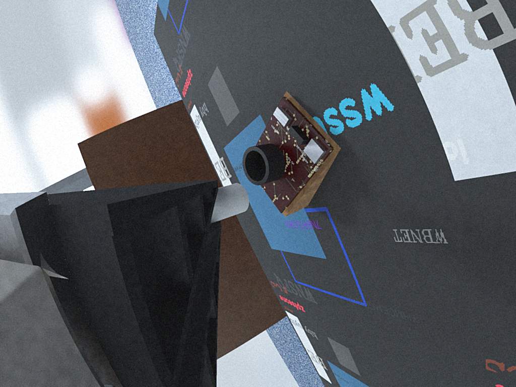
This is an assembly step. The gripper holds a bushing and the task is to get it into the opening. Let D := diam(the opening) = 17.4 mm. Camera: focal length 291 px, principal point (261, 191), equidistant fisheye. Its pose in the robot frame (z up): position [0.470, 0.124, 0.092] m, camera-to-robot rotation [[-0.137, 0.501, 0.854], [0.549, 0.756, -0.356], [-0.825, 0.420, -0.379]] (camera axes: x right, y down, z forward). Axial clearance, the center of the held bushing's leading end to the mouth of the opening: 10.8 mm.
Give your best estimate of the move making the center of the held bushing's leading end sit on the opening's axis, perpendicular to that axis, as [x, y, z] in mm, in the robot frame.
[-13.0, -8.7, -4.6]
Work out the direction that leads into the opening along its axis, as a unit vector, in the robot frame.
[0.33, 0.00, -0.94]
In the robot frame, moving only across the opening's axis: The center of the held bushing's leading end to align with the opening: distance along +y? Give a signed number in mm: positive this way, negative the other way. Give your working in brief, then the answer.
Move down in the image ≈ -14.6 mm, along [0.48, 0.86, 0.17]
Move farther from the camera ≈ -7.3 mm, along [0.81, -0.51, 0.29]
y: -14.6 × 0.86 + -7.3 × -0.51 = -8.8 mm
Answer: -8.8
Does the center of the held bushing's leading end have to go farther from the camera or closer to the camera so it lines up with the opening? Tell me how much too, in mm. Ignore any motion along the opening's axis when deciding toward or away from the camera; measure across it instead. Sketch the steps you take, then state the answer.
Leading end at (239, 197), opening at (255, 166)
Gap along the axis ≈ 10.8 mm
Pushed straight in, it lands at (253, 193)
Its miss has a component of 8.2 px farther from the camera
Scale that way ≈ 1.12 px/mm
Offset = 8.2 / 1.12 = 7.3 mm
Answer: Closer, 7.3 mm
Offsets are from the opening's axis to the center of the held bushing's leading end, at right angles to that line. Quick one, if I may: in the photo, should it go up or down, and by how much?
Up, 14.6 mm
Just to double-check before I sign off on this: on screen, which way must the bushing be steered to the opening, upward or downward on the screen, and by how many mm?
Upward, 14.6 mm
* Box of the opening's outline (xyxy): [245, 150, 265, 181]
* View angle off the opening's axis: 50 degrees
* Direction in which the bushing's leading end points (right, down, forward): [0.73, -0.23, 0.64]
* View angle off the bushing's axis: 55 degrees
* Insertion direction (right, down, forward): [0.73, -0.23, 0.64]
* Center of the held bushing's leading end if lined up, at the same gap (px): (239, 169)
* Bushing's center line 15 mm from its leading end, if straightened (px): (216, 204)
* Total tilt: 0 degrees
